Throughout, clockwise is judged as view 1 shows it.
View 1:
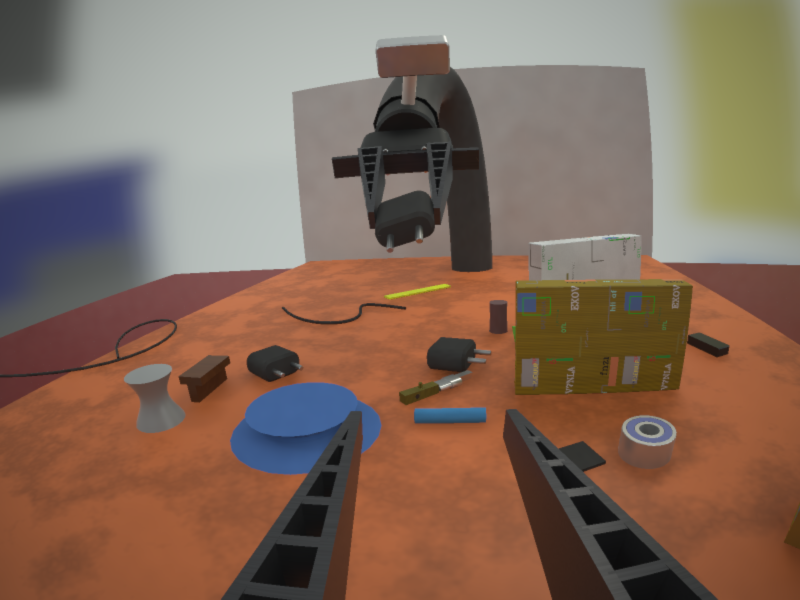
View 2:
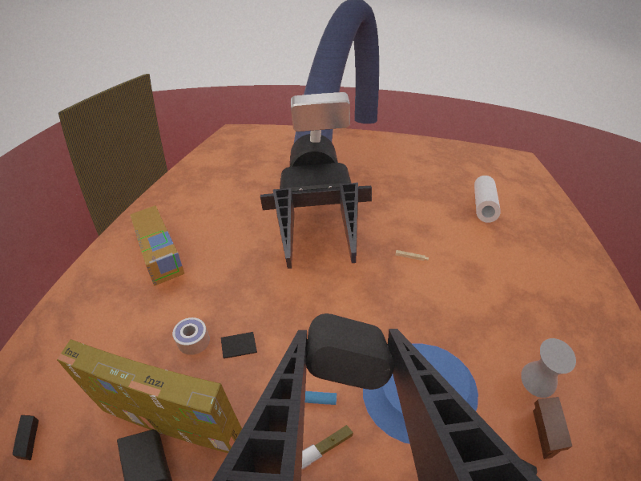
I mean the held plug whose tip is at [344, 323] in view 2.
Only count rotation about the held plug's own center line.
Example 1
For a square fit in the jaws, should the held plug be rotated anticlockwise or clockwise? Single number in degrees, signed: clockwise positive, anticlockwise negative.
17
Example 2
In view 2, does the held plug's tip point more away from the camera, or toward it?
Away
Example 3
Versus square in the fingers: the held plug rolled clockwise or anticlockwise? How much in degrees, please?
Anticlockwise, 17°
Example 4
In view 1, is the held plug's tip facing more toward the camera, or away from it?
Toward
